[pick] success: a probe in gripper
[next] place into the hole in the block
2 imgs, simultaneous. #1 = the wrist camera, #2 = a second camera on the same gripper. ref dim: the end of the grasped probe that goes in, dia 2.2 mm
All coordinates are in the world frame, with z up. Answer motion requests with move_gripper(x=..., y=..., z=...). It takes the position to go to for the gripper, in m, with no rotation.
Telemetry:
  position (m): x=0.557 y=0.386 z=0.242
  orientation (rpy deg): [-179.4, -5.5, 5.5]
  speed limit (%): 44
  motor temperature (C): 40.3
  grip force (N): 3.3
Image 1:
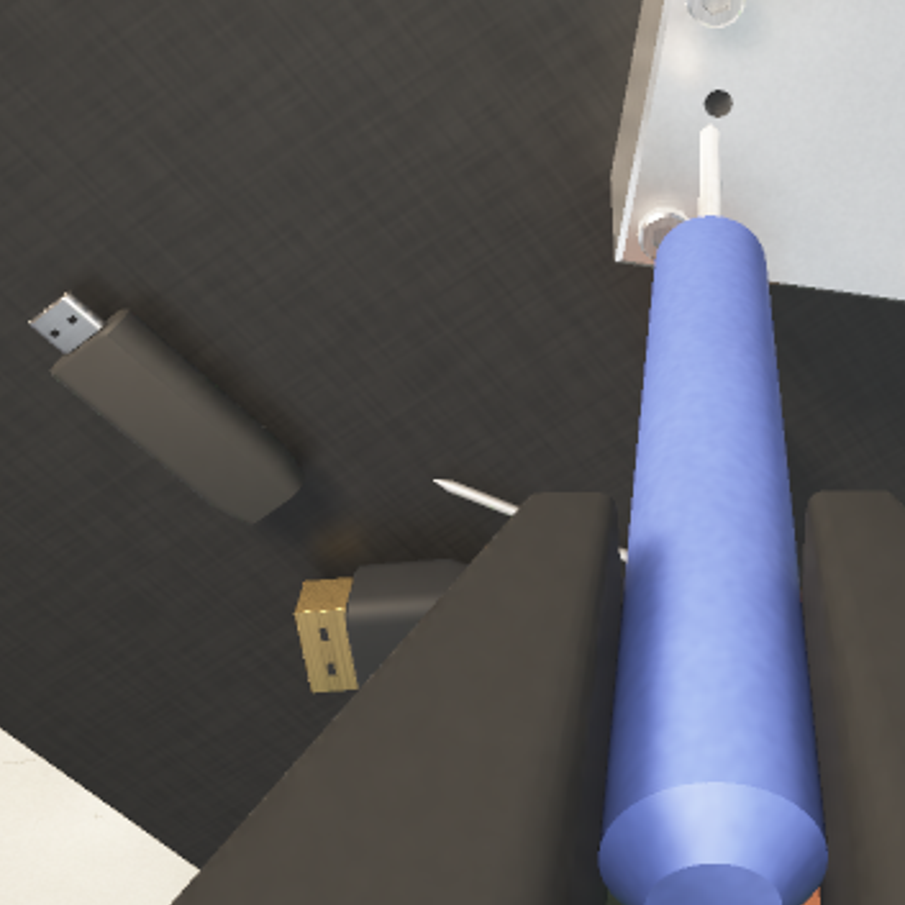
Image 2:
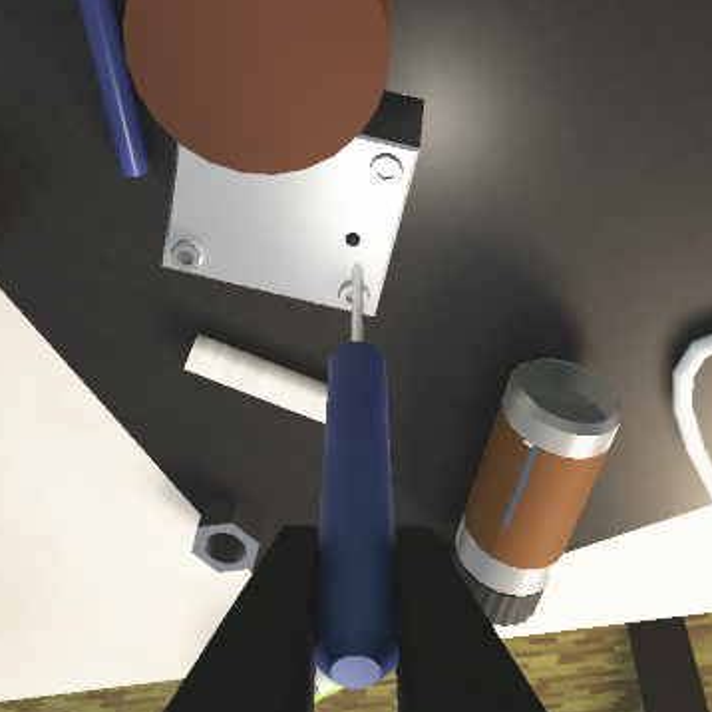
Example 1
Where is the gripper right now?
x=0.557 y=0.386 z=0.242
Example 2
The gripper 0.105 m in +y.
move_gripper(x=0.557, y=0.491, z=0.242)
